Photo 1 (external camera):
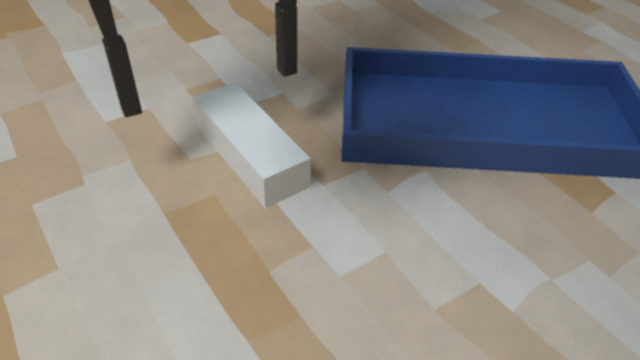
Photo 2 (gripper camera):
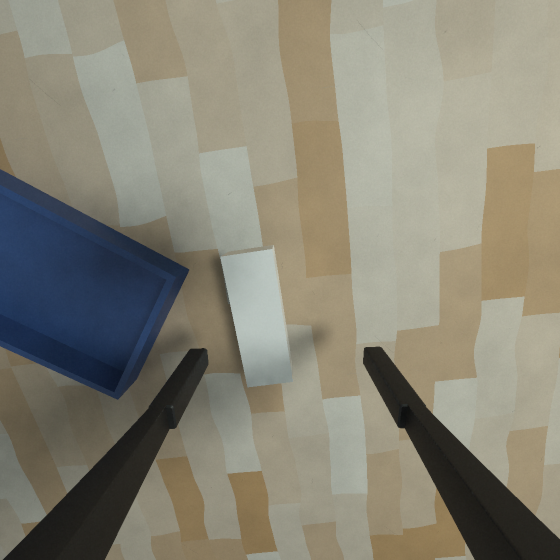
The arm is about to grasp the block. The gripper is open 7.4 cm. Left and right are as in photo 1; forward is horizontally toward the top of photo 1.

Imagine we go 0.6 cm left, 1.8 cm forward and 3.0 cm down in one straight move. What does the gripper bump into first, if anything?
Nothing
